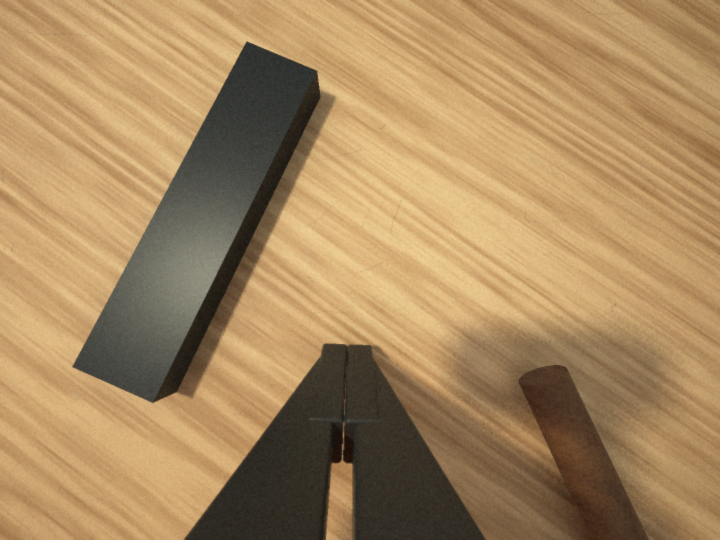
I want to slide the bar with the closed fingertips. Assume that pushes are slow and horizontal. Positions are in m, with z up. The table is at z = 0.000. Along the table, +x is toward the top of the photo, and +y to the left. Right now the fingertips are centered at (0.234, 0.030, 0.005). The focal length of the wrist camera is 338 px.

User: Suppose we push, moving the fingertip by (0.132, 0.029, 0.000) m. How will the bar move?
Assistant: It slides, and turns counterclockwise by about 20° (seen from above).

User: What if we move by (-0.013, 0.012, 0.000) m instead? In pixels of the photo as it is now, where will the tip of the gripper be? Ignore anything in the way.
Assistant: (313, 395)

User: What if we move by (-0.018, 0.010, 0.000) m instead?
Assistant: (318, 411)

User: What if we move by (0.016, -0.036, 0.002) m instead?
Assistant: (444, 316)
